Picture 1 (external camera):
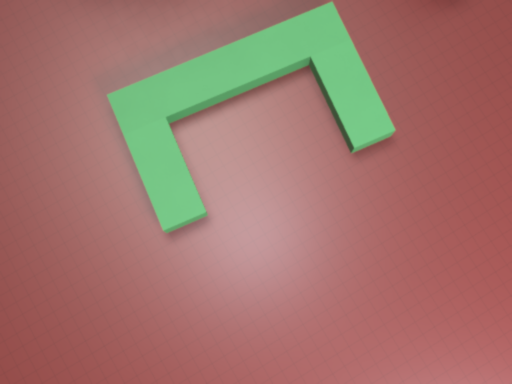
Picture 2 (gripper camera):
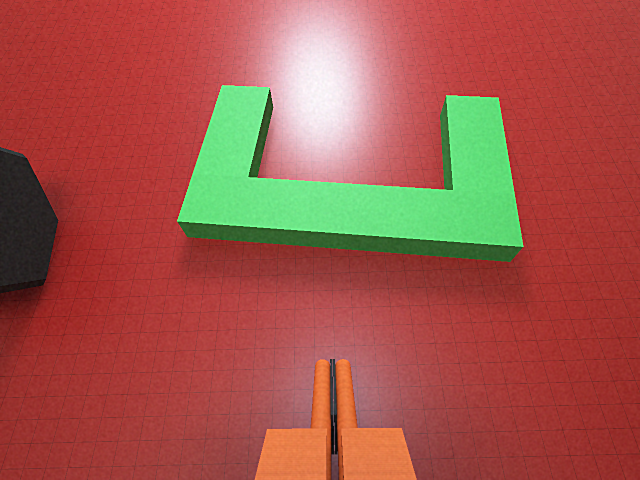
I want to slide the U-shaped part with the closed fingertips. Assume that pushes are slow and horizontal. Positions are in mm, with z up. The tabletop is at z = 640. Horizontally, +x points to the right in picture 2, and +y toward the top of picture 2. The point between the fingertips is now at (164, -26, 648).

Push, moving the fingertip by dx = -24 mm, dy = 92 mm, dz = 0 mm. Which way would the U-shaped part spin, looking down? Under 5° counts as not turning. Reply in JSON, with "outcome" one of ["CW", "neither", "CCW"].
{"outcome": "CW"}
